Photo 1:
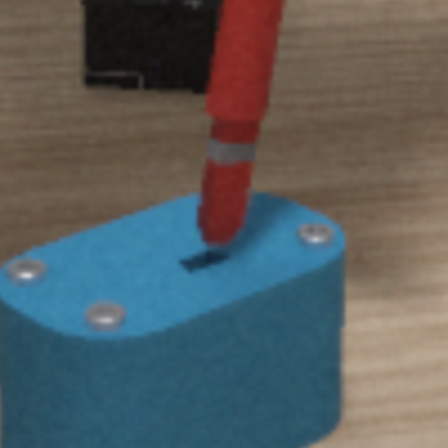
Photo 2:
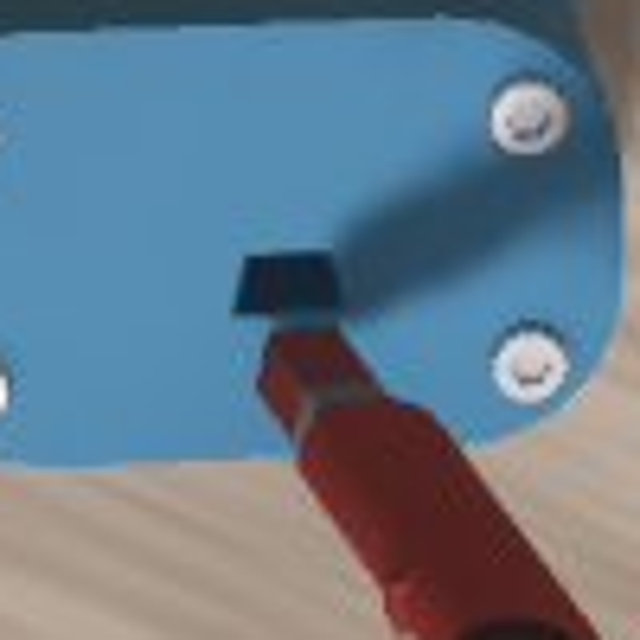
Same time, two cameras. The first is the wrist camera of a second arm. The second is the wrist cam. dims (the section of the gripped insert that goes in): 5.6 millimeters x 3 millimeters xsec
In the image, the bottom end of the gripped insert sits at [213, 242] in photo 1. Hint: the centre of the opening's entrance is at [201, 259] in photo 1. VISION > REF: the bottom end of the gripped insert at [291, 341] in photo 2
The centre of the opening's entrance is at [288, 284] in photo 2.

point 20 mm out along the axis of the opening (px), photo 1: [201, 99]
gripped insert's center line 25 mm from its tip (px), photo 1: [249, 32]
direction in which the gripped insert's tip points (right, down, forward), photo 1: [-0.17, 0.98, 0.09]
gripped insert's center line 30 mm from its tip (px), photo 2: [455, 565]
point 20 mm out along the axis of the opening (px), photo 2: [305, 436]
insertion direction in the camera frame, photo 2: [-0.11, -0.53, 0.84]
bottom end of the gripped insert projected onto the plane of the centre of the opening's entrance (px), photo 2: [289, 320]
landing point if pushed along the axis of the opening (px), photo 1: [213, 265]
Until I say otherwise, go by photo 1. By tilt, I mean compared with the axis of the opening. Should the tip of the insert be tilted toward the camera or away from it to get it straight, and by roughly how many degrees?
Away from the camera, 9°
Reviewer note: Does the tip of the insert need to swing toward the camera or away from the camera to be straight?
The tip needs to swing 9° away from the camera.
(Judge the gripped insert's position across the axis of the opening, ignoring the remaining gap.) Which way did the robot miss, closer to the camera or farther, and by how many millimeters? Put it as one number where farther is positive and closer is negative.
-2 mm
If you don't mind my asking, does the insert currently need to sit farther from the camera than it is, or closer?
farther
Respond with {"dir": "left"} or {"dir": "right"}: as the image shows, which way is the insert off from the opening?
{"dir": "right"}
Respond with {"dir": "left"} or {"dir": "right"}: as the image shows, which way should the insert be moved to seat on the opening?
{"dir": "left"}
